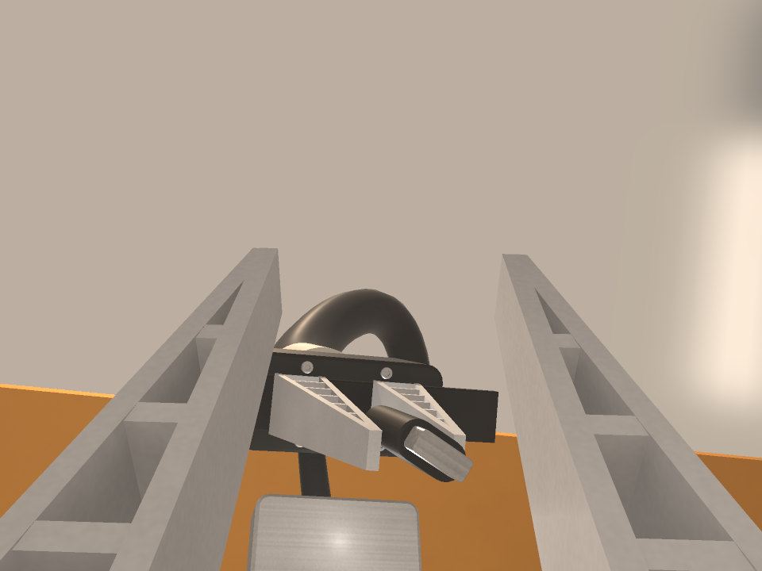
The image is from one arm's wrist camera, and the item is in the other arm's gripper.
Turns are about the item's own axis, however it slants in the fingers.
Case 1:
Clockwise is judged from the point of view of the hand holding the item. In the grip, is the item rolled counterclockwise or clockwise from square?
counterclockwise
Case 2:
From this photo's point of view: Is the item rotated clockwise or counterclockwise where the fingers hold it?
clockwise
